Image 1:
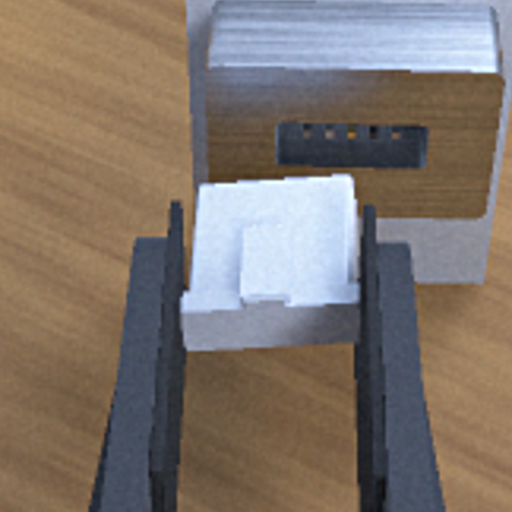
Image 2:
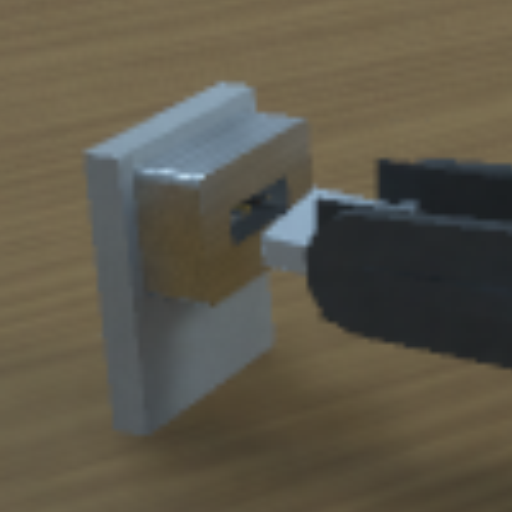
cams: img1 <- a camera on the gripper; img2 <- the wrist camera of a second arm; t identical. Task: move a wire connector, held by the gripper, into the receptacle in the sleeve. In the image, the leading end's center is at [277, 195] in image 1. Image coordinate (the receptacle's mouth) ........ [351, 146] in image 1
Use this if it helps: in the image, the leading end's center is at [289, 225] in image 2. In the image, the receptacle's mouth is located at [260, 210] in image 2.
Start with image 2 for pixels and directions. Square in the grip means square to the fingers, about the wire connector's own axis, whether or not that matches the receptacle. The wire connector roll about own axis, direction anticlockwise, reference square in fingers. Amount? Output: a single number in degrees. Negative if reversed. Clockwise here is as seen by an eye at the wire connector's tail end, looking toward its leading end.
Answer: 9
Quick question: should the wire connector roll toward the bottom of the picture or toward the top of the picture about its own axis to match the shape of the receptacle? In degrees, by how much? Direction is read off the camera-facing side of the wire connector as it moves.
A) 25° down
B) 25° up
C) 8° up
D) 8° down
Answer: C
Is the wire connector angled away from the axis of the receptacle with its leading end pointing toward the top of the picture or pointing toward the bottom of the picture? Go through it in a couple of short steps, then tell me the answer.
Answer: Leading end at [289, 225]
10 mm back along its center line: [359, 242]
If it were straight, that would be at [359, 236]
The difference has a component of 5.4 px toward the bottom of the picture
At about 8.19 px/mm, that's 5.4 / 8.19 = 0.7 mm
Its tail end leans asin(0.7 / 10) = 4° that way, so its leading end points toward the top of the picture
So: up
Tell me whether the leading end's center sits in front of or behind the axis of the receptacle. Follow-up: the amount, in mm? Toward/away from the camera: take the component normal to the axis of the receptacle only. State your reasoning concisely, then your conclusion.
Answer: Image 2: leading end at [289, 225], receptacle at [260, 210]
Image 1: leading end at [277, 195], receptacle at [351, 146]
Let g be the gap along the axis, d the offset away from image 2's camera, and s the offset downward in image 2
s ≈ 1.4 mm
In image 2 it looks 3.8 mm out along the axis: 0.85 g + 0.52 d = 3.8
In image 1 it looks -6.2 mm across the axis (right is positive): 0.89 d - 0.45 s = -6.2
Solving: g = 8.3 mm, d = -6.3 mm
So: 6.3 mm in front
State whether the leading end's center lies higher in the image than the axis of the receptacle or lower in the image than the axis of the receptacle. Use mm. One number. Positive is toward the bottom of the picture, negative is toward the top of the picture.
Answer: 1.4
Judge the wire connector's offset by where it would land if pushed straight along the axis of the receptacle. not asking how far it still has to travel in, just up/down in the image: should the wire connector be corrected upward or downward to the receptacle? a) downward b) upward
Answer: b
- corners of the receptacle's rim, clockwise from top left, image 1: [275, 121], [429, 125], [425, 169], [274, 165]
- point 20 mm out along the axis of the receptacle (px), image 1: [351, 309]
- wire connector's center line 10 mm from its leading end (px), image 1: [272, 285]
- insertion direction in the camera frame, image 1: [0.03, -0.74, 0.67]
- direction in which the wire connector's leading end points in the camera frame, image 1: [0.04, -0.78, 0.62]
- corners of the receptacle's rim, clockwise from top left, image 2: [229, 209], [287, 174], [289, 211], [232, 247]
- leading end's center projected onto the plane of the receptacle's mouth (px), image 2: [232, 217]
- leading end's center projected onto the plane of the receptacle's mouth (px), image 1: [280, 132]
